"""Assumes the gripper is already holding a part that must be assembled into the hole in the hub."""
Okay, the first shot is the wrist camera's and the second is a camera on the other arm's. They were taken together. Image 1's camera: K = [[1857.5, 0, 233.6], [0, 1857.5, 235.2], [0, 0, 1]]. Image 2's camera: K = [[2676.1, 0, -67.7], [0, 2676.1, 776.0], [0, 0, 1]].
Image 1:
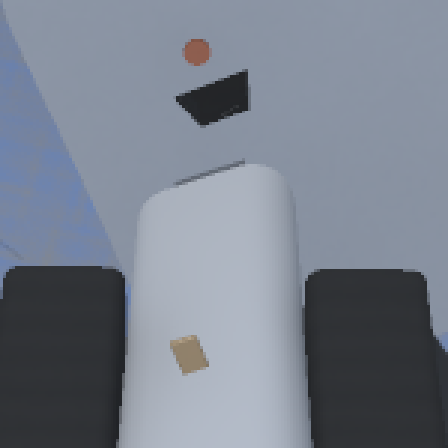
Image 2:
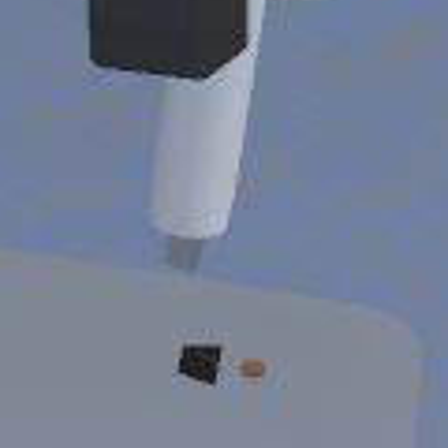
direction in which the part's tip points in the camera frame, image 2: [-0.07, 0.77, 0.64]
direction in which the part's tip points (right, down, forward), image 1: [0.00, -0.48, 0.88]
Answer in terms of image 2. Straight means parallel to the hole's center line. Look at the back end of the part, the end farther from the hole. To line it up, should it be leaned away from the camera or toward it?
Toward it
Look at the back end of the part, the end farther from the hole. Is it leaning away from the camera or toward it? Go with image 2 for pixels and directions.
Away
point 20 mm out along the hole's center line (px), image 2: (234, 144)
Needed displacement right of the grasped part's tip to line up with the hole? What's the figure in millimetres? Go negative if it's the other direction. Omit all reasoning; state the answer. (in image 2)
+2.6
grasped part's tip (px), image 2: (183, 256)
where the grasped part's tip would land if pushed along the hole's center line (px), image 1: (210, 137)
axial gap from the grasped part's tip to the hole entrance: 8.6 mm
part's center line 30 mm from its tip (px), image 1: (214, 418)
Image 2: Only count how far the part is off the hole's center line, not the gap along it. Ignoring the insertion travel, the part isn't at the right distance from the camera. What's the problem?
It's too far from the camera.
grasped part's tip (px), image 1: (216, 185)
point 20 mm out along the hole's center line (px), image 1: (235, 217)
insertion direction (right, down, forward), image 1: [-0.07, -0.45, 0.89]
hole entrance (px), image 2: (199, 362)
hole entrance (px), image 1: (218, 100)
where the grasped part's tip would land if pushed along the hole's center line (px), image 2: (170, 345)
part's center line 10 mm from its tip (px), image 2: (200, 140)
